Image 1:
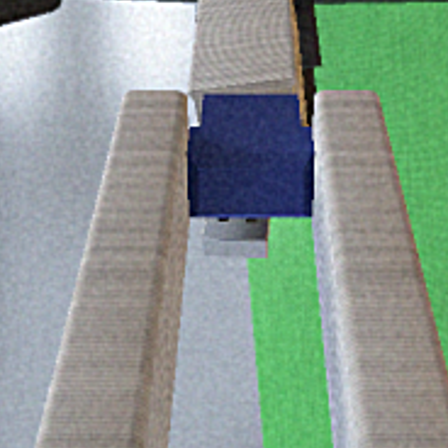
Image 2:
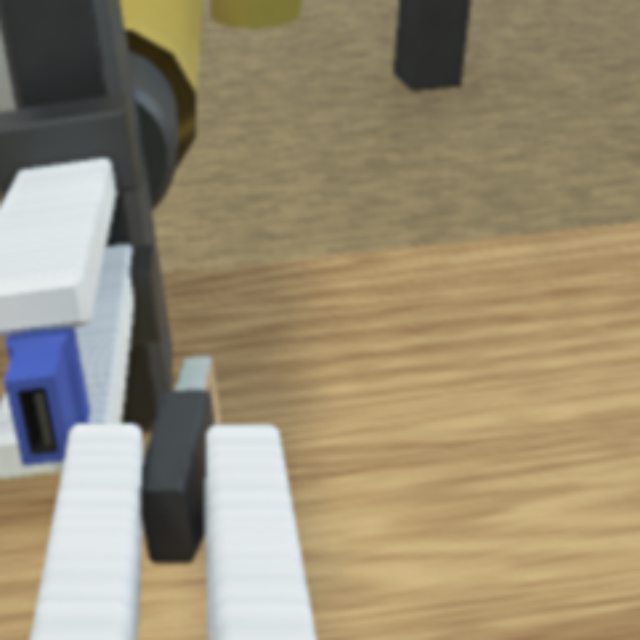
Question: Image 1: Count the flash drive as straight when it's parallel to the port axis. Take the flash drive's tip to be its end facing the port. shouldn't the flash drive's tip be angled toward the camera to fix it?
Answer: yes
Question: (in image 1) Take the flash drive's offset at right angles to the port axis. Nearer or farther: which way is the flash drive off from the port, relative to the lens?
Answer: Farther
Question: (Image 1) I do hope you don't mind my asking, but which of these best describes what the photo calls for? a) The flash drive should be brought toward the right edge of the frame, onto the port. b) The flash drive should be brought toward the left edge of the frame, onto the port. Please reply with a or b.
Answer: a
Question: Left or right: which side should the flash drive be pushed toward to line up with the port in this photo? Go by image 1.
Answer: right
